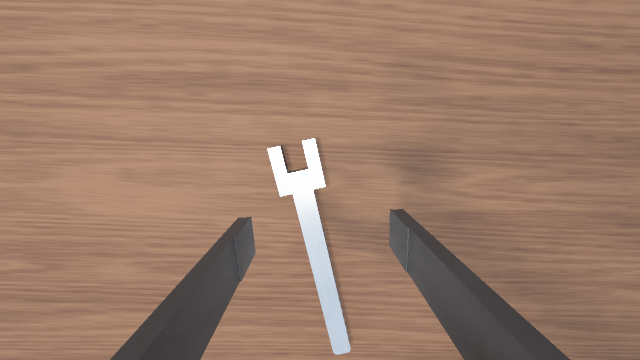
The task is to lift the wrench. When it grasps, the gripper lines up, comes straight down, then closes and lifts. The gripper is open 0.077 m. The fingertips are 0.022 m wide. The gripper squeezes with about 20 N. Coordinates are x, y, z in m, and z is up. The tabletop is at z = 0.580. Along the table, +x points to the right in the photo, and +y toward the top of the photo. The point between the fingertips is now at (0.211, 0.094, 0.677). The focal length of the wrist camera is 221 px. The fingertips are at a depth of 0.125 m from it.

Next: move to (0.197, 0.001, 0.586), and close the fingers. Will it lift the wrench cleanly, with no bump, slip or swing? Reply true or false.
true

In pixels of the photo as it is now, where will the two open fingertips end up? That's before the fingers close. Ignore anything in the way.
(270, 276) and (343, 272)

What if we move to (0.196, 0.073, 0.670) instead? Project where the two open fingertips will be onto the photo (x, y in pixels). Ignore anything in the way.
(234, 261) and (359, 254)

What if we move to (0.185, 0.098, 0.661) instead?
(219, 217) and (340, 211)
